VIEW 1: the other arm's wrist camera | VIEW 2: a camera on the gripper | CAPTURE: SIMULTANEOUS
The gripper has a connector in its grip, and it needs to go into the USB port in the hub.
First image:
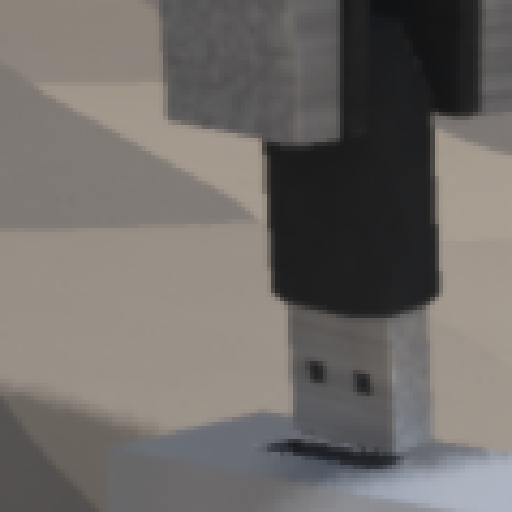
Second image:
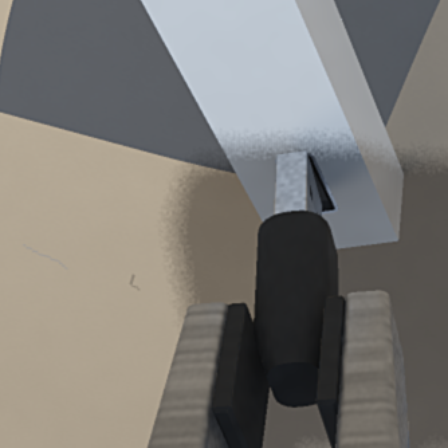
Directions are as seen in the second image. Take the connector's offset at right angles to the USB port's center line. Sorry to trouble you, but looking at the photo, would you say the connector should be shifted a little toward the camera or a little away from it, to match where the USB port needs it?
away
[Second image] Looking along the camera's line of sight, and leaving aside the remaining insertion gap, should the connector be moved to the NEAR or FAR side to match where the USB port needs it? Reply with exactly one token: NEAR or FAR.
FAR
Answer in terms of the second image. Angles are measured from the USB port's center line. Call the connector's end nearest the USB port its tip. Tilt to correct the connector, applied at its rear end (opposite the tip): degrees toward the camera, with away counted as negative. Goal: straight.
-4°
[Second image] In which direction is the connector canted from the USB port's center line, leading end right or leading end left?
Left
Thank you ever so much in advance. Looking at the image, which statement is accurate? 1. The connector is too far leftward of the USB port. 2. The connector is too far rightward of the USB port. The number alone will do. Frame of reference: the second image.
1
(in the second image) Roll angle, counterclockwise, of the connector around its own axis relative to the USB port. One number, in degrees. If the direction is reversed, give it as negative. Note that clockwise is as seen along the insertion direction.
-7
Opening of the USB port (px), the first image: [333, 454]
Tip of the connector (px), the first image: [363, 437]
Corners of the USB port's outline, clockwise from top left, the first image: [253, 448], [293, 438], [413, 459], [374, 470]
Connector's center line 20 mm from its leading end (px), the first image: [351, 201]
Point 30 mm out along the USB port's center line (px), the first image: [340, 93]
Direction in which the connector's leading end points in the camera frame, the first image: [0.00, 0.97, 0.25]
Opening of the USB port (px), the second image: [307, 185]
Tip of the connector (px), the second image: [299, 180]
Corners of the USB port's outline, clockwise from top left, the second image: [276, 159], [310, 154], [336, 209], [304, 214]
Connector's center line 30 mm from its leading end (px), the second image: [297, 351]
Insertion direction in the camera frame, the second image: [0.03, -0.69, 0.72]
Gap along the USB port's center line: 2 mm
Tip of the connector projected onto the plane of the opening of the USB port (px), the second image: [301, 170]
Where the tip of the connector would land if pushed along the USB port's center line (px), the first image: [363, 459]
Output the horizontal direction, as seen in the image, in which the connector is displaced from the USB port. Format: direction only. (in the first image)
right
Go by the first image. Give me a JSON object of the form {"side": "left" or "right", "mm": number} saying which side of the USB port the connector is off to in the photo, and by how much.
{"side": "right", "mm": 2}
